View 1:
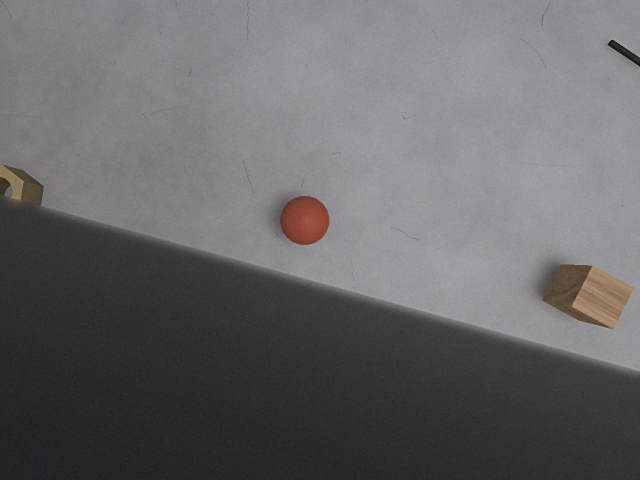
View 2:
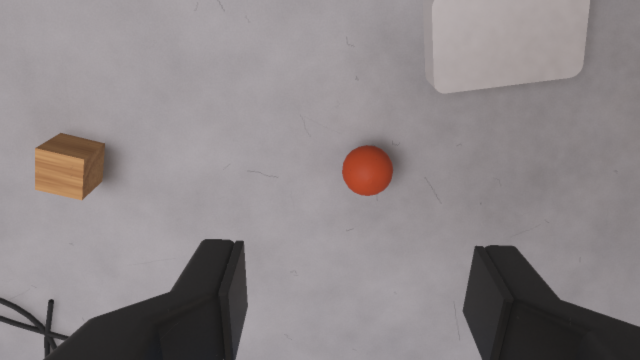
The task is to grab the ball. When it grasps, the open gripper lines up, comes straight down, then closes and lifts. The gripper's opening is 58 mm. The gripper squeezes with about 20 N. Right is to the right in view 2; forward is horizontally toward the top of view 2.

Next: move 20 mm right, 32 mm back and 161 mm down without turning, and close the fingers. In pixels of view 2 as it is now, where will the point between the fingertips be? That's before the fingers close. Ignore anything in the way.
(371, 160)

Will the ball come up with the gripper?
Yes
